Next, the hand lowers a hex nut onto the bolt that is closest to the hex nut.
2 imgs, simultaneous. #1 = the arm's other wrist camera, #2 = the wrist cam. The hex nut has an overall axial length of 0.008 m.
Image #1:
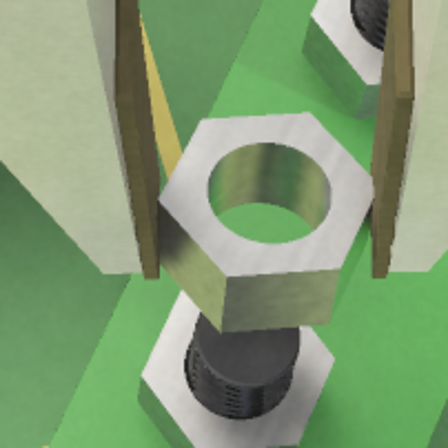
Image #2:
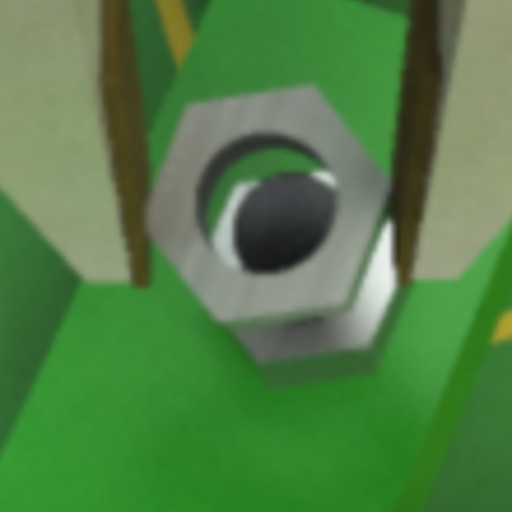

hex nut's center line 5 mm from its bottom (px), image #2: [269, 209]
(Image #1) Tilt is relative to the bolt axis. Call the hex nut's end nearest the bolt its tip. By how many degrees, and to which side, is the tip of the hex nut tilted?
5° to the right
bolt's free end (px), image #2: [290, 226]
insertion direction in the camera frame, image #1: [-0.09, 0.33, 0.94]
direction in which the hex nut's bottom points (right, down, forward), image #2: [0.10, 0.06, 0.99]
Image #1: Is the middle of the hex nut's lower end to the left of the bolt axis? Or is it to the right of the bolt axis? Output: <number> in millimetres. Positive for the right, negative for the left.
-1
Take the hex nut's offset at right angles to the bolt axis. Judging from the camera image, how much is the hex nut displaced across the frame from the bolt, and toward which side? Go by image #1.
1 mm toward the left
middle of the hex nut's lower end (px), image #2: [275, 217]
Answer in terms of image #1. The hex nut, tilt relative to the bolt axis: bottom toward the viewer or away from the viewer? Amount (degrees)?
toward, 13°
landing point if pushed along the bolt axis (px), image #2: [291, 267]
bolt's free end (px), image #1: [248, 335]
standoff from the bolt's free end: 11 mm
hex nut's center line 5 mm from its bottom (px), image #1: [265, 217]
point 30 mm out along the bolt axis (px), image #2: [246, 74]
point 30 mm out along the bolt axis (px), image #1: [286, 207]
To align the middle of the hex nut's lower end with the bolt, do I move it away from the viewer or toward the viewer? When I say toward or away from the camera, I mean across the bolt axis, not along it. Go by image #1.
toward
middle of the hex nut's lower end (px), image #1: [261, 252]
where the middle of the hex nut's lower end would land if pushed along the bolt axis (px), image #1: [248, 298]
